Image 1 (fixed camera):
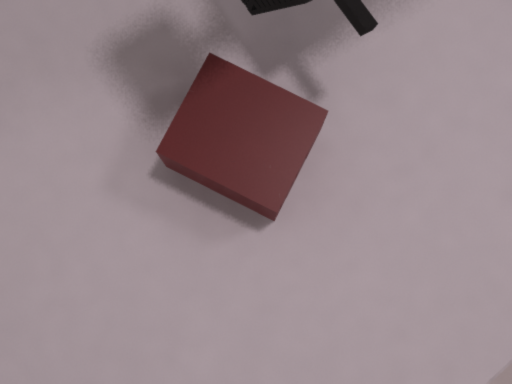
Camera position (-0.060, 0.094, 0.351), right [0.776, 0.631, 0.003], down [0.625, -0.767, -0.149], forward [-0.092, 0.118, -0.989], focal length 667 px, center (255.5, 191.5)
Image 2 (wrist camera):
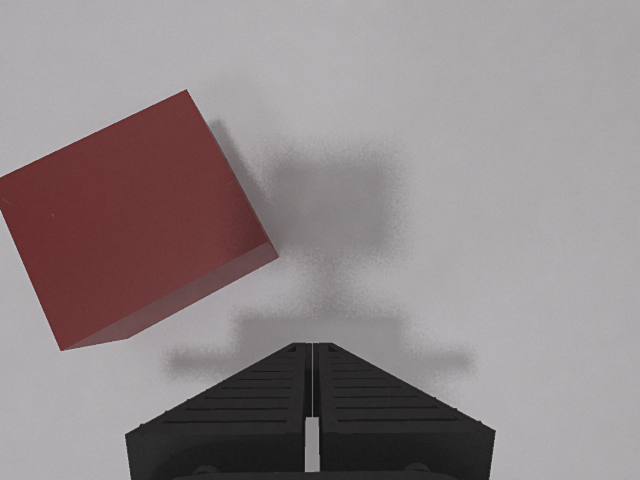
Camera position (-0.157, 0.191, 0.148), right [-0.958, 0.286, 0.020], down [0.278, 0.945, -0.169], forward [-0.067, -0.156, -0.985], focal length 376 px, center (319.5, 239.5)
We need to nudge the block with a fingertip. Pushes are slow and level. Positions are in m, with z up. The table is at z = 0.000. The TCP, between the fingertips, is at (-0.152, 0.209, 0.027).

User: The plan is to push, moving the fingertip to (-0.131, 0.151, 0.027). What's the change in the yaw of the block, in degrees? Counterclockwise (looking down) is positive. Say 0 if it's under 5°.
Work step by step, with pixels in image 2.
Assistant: The push goes from (312, 365) to (203, 209).
In image 2, it goes mostly up.
The center of mass is at (154, 225). Projected to the push's height, it's at (145, 220).
The push's line passes right of the center of mass.
Pushing up, right of the center of mass, turns it counterclockwise.
Answer: 23

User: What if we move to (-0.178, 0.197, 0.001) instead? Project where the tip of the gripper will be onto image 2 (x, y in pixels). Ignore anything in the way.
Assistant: (368, 301)
